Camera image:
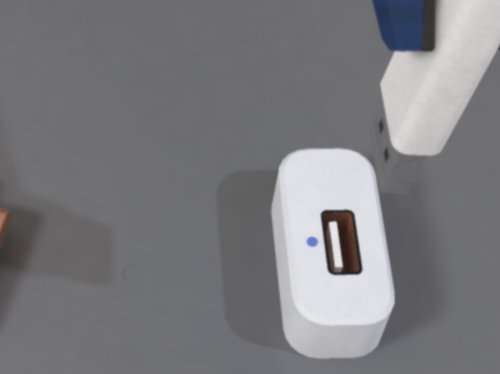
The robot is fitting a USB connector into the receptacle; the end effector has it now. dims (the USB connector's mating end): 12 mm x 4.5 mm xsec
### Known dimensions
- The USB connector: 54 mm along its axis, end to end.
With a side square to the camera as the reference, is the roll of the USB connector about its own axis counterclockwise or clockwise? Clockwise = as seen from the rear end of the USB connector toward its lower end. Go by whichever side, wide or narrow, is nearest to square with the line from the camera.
Counterclockwise
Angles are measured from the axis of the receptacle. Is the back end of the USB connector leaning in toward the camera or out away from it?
away
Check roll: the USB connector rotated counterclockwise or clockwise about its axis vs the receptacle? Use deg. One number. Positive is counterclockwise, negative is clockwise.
1
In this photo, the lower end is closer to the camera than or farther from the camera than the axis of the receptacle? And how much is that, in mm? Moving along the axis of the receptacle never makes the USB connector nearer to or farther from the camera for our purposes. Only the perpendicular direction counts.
7.6 mm closer
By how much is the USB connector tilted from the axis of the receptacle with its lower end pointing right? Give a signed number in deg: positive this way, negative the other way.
-5
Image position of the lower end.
(387, 161)
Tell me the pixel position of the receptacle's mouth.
(341, 241)
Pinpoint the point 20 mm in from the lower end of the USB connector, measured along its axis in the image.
(426, 83)
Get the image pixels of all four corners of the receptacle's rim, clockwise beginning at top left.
(323, 212), (351, 212), (359, 271), (331, 272)
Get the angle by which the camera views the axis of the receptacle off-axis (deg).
32
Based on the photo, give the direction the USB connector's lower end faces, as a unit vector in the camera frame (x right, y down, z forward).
[-0.12, 0.58, 0.81]
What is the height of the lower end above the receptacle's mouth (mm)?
39.0
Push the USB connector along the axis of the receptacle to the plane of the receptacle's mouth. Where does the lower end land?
(349, 281)
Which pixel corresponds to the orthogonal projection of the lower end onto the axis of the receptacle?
(377, 118)
